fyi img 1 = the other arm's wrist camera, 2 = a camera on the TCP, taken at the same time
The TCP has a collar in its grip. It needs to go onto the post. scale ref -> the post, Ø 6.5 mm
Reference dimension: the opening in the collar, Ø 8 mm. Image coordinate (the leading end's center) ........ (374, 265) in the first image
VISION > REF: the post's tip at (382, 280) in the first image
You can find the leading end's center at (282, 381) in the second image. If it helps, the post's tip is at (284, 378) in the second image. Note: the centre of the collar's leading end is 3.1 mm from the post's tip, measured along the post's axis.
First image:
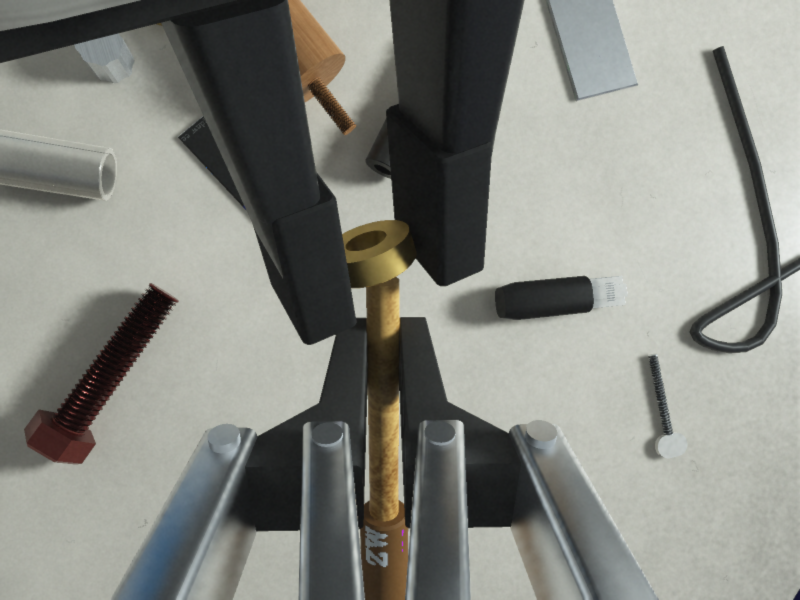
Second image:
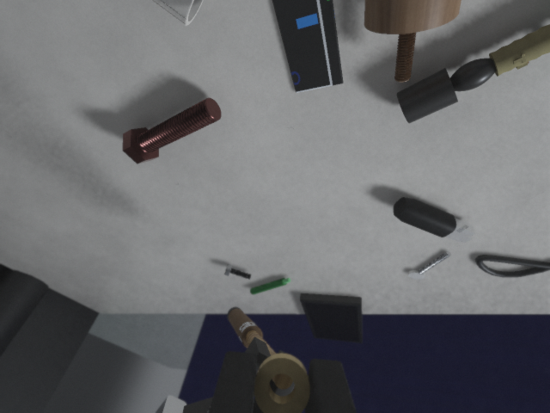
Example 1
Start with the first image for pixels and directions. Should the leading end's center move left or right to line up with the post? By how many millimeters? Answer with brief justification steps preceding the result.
Leading end at (374, 265), post at (382, 280)
Gap along the axis ≈ 3.1 mm
Pushed straight on, it lands at (374, 281)
Its miss has a component of 7.9 px left
Scale that way ≈ 5.23 px/mm
Offset = 7.9 / 5.23 = 1.5 mm
Answer: 1.5 mm right
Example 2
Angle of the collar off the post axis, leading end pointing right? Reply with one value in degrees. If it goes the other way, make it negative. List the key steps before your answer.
Leading end at (374, 265)
10 mm back along its center line: (358, 218)
If it were straight, that would be at (374, 213)
The difference has a component of 15.9 px left
At about 5.51 px/mm, that's 15.9 / 5.51 = 2.9 mm
Its tail end leans asin(2.9 / 10) = 17° that way, so its leading end points right
Answer: 17
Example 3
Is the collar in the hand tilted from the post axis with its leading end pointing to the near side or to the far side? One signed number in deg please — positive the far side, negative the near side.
7
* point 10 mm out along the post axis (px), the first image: (382, 229)
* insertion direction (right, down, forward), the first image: [-0.01, 0.93, 0.38]
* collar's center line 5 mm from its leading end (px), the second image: (281, 388)
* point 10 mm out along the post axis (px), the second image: (294, 391)
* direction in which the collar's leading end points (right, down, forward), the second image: [0.05, 0.23, 0.97]
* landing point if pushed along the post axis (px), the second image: (279, 378)
